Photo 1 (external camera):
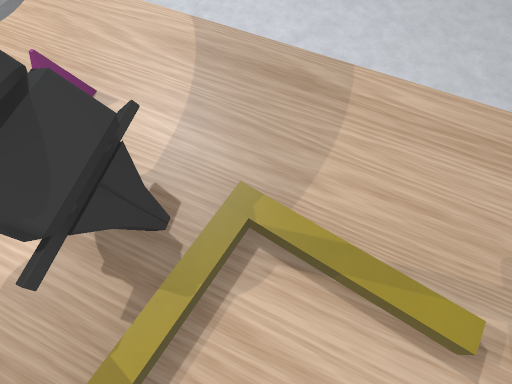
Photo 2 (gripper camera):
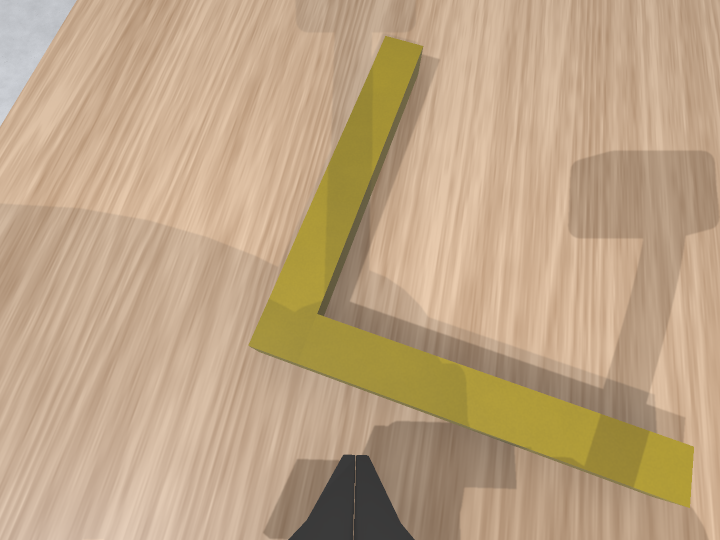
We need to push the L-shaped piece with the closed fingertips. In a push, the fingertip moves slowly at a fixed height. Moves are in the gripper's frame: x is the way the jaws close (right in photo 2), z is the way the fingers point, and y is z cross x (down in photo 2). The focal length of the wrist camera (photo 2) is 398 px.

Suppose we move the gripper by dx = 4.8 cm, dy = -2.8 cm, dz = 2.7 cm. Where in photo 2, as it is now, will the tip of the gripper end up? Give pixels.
(492, 355)

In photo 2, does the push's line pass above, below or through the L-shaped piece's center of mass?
Below it

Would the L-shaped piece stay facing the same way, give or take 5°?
No

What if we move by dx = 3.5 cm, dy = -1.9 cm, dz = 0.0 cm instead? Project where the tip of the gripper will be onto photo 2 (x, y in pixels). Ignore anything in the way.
(469, 428)

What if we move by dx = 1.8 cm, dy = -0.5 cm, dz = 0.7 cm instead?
(408, 443)
